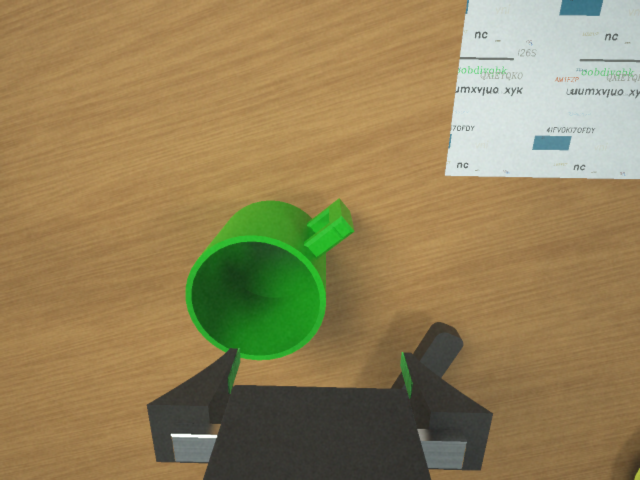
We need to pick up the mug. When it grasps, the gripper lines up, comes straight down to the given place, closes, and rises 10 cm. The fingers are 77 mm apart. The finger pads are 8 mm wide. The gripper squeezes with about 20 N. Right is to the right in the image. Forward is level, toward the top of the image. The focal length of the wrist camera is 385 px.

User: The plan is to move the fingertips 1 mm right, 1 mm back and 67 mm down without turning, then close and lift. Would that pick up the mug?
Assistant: Yes
